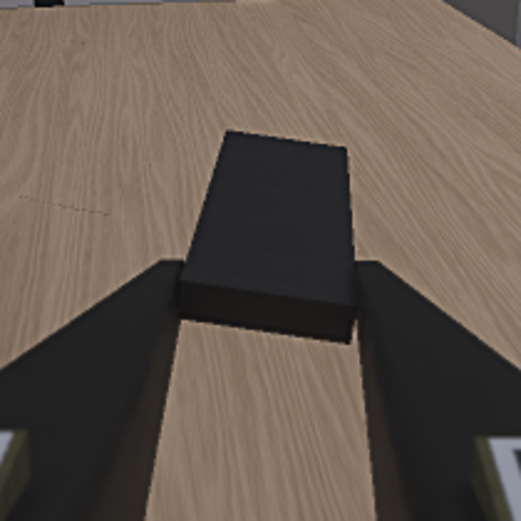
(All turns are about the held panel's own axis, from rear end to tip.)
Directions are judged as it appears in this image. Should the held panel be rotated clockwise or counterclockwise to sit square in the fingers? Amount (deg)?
Counterclockwise, 8°
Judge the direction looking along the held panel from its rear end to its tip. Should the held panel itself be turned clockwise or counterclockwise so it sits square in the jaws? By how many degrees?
Counterclockwise, 8°
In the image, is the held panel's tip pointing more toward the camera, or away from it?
Away
